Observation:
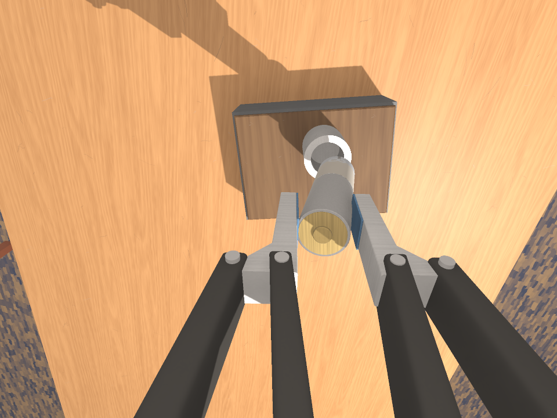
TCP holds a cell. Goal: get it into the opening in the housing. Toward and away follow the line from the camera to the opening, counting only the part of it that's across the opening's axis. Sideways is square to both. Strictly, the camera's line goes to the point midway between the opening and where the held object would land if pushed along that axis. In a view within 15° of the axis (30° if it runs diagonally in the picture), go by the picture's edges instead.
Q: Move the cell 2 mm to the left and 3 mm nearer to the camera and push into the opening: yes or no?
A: No. Tilt the cell's rear end 11 deg to the right and 5 deg further from the camera, pivoting on its tip. Then make that move, and push it straight in.
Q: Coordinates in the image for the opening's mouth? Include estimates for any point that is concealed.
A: (327, 158)
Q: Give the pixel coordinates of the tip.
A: (336, 173)
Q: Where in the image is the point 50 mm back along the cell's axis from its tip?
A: (327, 211)
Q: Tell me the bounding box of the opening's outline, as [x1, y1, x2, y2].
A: [310, 142, 344, 174]
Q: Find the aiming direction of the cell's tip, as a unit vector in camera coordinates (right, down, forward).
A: [0.22, -0.43, 0.88]
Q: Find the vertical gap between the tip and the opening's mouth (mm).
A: 21 mm
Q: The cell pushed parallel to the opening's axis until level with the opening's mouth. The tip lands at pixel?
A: (331, 162)
